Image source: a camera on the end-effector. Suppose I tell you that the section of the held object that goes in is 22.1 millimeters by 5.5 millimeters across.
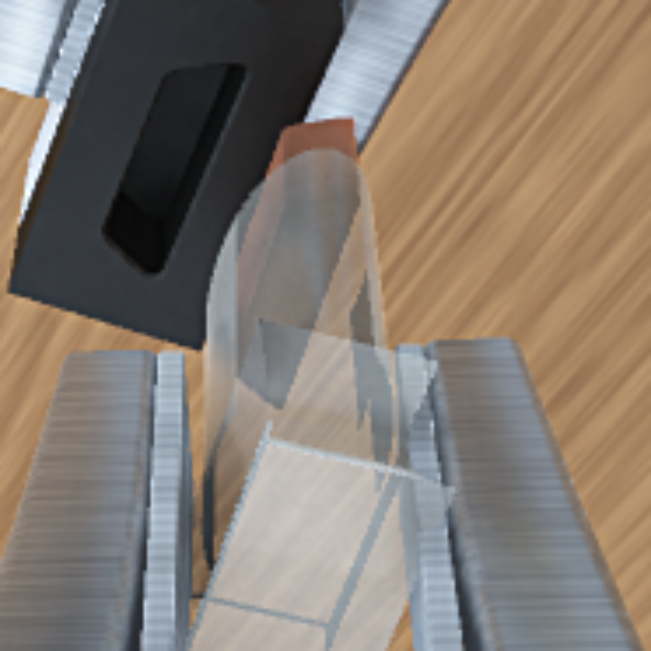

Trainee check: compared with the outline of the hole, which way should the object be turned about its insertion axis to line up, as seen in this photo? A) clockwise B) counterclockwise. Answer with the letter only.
A

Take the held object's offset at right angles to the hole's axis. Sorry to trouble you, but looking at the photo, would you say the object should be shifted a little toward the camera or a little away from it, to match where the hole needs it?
toward

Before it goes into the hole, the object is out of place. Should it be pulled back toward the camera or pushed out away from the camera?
Pulled back

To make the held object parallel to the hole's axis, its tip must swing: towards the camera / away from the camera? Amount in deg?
0°
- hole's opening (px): [169, 167]
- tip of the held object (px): [285, 212]
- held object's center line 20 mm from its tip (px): [291, 348]
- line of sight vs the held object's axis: 32°
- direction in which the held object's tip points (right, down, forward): [0.04, -0.50, 0.87]
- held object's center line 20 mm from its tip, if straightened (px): [291, 348]
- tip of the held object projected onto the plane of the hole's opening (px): [285, 191]
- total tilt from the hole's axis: 0°
